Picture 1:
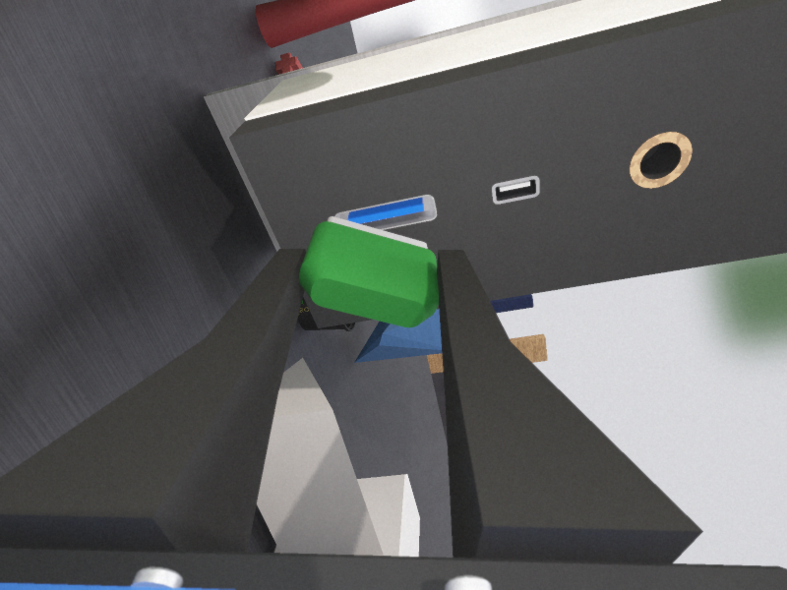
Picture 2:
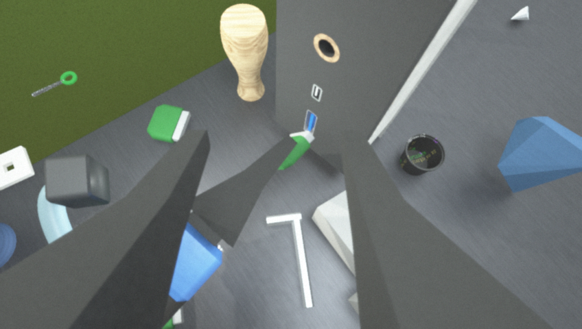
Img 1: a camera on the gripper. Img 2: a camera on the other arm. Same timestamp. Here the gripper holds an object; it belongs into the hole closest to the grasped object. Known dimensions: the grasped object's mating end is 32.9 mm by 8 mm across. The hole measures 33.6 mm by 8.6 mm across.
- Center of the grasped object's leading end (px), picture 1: (376, 239)
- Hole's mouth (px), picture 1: (385, 216)
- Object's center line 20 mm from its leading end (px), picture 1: (372, 274)
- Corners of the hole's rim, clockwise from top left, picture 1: (334, 215), (431, 194), (436, 218), (342, 236)
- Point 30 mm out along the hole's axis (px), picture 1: (380, 266)
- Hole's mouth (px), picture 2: (310, 123)
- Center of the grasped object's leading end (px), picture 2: (302, 136)
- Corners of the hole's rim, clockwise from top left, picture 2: (307, 109), (316, 116), (311, 136), (304, 130)
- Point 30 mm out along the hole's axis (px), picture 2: (285, 149)
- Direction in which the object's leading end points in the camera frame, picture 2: [0.66, -0.69, 0.30]
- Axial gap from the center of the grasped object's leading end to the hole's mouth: 11 mm
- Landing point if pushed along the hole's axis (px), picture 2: (311, 126)
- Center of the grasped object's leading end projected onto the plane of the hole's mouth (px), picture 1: (378, 222)
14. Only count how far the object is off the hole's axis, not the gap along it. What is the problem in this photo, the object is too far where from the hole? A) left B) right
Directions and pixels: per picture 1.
A
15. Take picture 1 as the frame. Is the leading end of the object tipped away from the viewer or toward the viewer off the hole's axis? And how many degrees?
Away, 1°
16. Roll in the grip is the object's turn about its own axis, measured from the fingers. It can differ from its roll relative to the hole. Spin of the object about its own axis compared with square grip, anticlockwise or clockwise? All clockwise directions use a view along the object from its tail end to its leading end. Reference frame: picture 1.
Clockwise
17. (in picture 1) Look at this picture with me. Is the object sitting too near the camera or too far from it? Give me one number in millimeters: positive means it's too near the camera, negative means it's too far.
-3 mm
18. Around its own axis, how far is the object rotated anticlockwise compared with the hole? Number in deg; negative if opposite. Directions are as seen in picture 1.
-30
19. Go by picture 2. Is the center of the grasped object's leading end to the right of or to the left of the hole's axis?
Right
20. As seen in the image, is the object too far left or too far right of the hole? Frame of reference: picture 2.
Too far right
